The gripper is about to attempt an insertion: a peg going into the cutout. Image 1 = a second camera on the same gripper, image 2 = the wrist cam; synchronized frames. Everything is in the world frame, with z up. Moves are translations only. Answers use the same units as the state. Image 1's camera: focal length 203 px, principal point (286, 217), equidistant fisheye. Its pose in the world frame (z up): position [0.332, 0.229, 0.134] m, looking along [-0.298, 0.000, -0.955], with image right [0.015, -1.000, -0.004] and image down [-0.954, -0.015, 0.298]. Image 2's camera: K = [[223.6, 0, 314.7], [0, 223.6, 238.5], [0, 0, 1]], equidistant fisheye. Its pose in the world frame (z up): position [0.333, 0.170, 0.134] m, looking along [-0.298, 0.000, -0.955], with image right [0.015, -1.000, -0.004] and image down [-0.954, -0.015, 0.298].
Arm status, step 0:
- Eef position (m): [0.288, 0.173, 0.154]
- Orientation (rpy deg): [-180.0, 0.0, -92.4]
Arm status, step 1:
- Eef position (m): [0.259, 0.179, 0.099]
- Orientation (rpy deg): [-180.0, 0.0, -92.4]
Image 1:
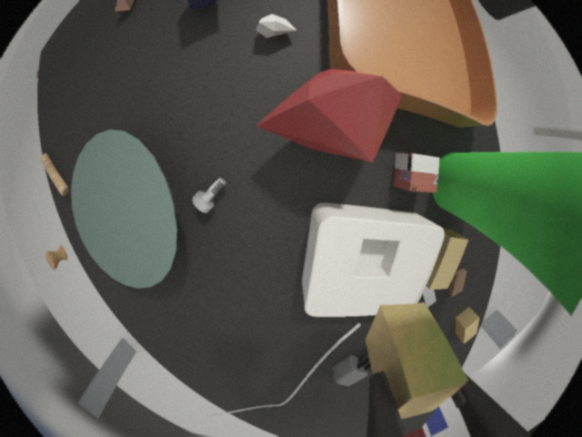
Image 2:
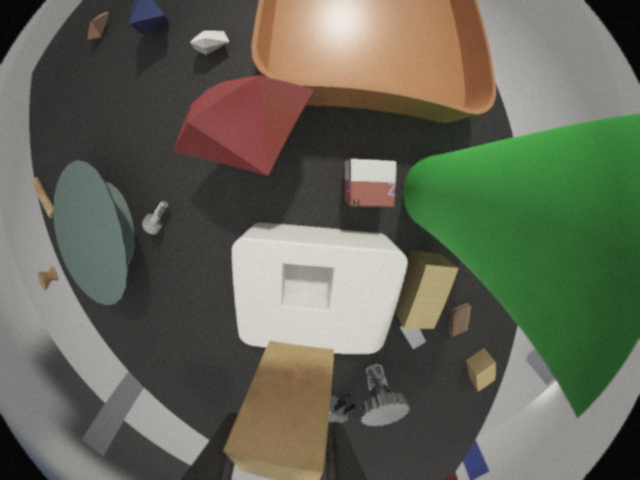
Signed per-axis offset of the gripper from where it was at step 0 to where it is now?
[-0.029, 0.006, -0.055]
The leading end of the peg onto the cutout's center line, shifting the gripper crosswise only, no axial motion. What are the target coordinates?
[0.275, 0.178, 0.099]
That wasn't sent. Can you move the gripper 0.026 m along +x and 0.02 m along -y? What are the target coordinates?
[0.285, 0.159, 0.099]
